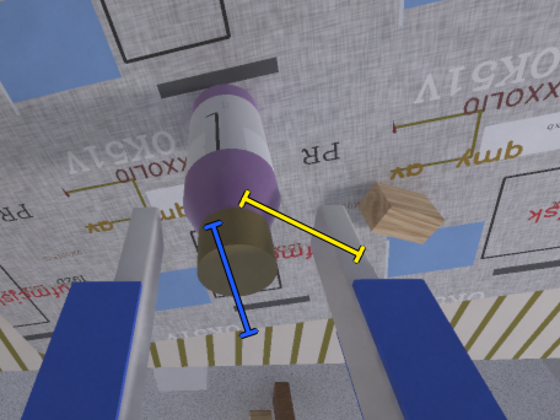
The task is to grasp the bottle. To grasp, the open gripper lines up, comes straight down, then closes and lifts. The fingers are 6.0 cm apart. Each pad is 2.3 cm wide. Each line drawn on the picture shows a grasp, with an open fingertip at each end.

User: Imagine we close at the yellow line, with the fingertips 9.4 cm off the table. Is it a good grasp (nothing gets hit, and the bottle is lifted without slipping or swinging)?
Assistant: No
